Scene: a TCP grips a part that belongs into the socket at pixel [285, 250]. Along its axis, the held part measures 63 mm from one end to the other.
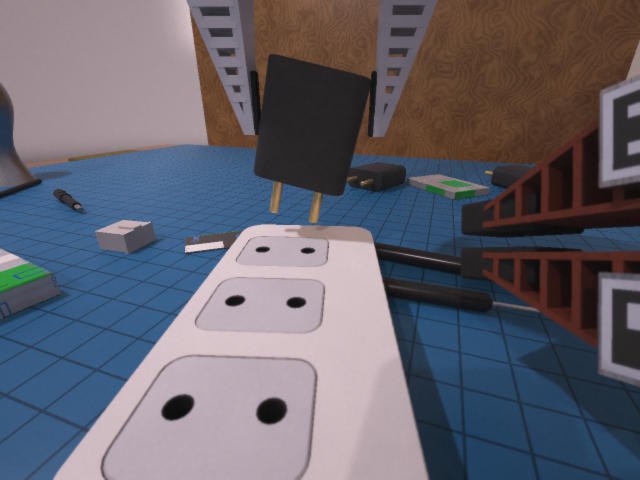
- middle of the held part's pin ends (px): (293, 216)
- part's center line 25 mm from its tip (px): (303, 163)
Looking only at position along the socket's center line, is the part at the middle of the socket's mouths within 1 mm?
no
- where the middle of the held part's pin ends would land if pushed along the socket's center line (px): (293, 231)
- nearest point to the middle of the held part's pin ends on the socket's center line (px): (284, 233)
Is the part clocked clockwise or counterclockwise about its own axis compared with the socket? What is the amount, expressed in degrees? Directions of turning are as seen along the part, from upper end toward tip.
clockwise, 6°
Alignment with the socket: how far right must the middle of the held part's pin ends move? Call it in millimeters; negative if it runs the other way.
-4
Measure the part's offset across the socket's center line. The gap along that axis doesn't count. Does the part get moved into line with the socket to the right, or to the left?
left
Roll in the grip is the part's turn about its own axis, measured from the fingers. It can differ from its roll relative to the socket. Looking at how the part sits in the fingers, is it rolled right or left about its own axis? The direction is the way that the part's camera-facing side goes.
left
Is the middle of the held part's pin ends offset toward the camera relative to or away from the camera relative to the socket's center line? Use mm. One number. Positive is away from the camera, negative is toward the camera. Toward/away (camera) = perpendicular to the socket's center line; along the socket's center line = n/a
21
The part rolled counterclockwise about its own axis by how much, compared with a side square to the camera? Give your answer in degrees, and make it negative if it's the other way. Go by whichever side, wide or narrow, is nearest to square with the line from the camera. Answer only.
-10
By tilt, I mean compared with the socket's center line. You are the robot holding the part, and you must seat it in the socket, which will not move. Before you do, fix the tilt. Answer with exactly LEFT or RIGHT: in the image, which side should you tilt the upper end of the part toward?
LEFT
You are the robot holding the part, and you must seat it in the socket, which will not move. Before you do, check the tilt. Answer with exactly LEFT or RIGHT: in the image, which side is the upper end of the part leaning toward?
RIGHT
